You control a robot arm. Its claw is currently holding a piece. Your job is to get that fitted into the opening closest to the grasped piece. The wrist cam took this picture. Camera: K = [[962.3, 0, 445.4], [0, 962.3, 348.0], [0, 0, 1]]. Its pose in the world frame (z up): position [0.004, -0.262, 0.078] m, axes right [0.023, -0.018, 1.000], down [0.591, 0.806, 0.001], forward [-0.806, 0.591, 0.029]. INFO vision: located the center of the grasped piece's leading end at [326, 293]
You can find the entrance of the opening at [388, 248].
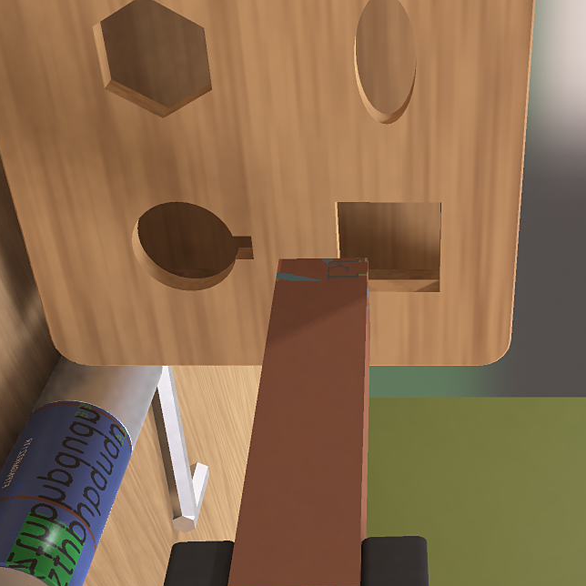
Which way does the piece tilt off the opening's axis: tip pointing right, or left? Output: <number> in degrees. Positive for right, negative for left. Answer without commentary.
-2
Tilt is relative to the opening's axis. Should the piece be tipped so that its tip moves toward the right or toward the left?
Its tip should move toward the right.
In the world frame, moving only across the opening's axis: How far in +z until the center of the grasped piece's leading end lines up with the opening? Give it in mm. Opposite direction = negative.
10.7
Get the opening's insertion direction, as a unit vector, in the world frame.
[-1.00, 0.00, 0.00]
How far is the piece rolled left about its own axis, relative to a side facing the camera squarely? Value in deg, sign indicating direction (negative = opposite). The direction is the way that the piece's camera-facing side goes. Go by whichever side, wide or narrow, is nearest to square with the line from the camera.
7
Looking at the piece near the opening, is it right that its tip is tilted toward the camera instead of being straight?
Yes
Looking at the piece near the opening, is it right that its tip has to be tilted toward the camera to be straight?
No
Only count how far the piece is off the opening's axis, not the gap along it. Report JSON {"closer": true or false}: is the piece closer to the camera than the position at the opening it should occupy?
{"closer": false}
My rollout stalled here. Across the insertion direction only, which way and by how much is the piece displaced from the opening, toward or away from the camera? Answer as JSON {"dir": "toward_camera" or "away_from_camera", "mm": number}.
{"dir": "away_from_camera", "mm": 3.7}
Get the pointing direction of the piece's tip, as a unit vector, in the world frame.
[-1.00, -0.04, -0.03]
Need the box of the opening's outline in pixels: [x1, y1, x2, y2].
[334, 202, 441, 291]
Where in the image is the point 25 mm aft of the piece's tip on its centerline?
[318, 386]
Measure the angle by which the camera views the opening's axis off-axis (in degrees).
30
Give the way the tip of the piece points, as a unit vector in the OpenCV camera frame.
[-0.05, -0.62, 0.78]
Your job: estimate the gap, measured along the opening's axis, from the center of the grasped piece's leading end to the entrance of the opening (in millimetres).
11.3
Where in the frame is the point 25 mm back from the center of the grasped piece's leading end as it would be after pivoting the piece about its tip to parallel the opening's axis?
[313, 381]
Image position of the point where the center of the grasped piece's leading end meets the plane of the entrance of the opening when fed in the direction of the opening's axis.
[330, 259]
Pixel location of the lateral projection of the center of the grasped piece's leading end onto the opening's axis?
[387, 281]
